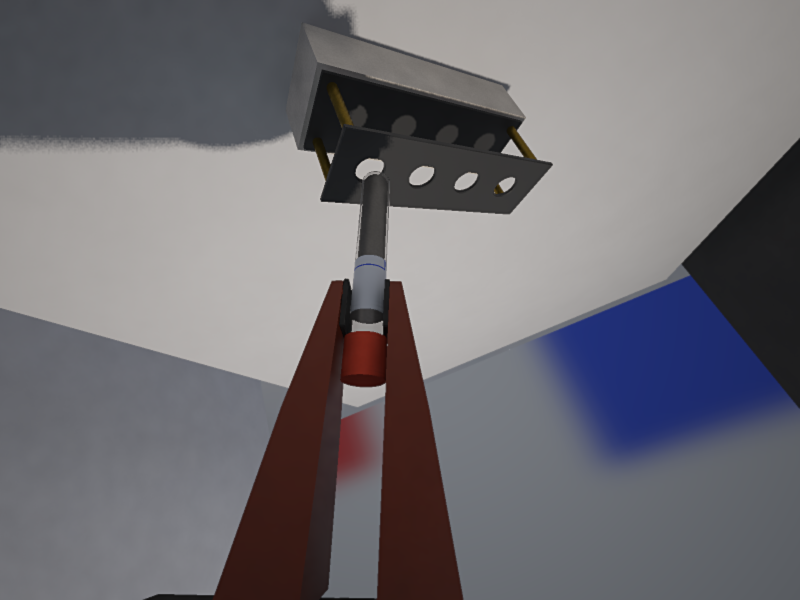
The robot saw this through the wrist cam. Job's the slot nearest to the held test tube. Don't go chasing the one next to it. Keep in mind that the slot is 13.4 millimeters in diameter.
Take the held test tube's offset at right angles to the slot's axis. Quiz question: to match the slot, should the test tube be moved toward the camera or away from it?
Away from it

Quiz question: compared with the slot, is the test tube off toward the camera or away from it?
Toward it

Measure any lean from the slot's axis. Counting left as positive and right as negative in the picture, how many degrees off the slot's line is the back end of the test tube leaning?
19°

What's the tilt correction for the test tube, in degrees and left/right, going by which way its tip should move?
19° left

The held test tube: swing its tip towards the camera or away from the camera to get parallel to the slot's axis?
towards

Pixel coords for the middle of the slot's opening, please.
(370, 171)

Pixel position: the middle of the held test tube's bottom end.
(376, 180)

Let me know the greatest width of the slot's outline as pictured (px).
30 px

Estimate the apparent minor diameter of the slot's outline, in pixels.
23 px

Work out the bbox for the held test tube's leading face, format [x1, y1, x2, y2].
[363, 171, 388, 190]

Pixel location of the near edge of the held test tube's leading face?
(372, 171)

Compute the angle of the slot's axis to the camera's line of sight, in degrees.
45 degrees

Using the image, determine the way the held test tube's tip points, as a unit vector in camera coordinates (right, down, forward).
[0.02, -0.87, 0.49]

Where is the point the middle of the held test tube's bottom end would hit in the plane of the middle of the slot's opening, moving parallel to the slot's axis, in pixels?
(365, 156)

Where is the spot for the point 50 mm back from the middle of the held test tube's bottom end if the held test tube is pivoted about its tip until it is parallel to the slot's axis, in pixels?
(419, 283)
